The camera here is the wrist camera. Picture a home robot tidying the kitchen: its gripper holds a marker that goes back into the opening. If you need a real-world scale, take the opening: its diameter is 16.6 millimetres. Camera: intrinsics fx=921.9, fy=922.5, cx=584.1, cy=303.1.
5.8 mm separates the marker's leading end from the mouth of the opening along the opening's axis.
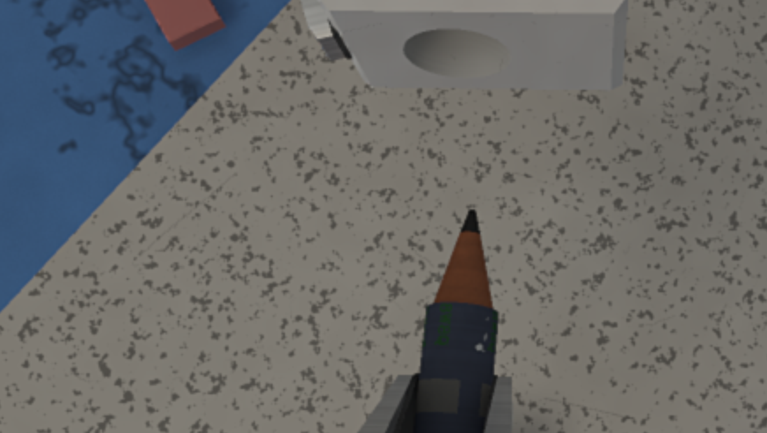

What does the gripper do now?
Swing the marker's rear end 3° right, pivoting on its leading end. Shift the marker 4 mm left and 64 mm to the near side. Then slide it straight in.
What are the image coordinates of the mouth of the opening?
[457, 54]
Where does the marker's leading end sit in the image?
[472, 210]
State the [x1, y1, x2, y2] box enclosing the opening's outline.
[403, 28, 511, 77]
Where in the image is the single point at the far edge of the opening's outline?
[457, 77]
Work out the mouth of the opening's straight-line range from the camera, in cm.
14.9 cm
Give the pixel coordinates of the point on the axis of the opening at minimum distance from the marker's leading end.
[455, 89]
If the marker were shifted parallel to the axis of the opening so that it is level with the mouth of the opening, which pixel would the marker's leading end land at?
[473, 185]
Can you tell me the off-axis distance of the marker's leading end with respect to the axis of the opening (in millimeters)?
64 mm
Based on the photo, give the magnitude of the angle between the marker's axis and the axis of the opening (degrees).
3°
